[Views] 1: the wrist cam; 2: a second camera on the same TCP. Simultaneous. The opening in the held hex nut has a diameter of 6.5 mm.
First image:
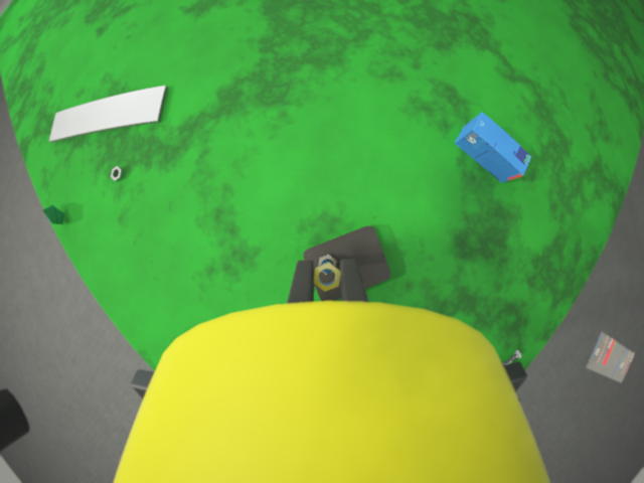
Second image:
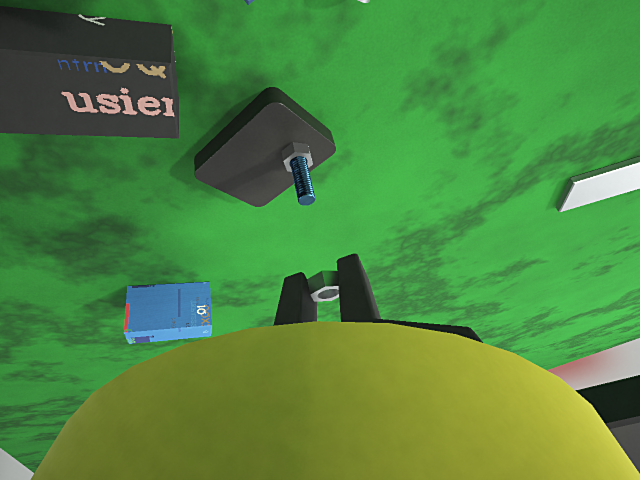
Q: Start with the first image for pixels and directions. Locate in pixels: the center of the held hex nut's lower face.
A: (327, 275)
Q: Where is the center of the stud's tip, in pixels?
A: (327, 267)
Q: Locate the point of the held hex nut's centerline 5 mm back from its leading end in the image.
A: (327, 277)
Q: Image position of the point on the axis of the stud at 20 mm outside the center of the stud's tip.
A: (327, 272)
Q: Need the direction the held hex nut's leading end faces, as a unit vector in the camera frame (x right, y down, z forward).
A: [0.02, -0.01, 1.00]
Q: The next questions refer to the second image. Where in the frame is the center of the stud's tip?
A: (306, 200)
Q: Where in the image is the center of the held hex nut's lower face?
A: (324, 278)
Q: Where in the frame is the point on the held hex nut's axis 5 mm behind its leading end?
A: (328, 293)
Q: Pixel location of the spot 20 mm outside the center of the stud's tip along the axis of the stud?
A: (318, 252)
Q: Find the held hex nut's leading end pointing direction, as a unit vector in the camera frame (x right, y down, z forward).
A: [-0.19, -0.83, 0.52]
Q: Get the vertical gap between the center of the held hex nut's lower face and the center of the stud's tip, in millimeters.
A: 28.8 mm
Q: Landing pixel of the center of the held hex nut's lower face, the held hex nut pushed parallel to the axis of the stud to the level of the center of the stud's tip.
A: (307, 200)
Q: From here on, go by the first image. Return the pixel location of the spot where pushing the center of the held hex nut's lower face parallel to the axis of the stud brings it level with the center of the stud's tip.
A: (326, 267)
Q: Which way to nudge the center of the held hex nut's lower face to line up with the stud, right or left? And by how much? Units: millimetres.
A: right, 0.2 mm
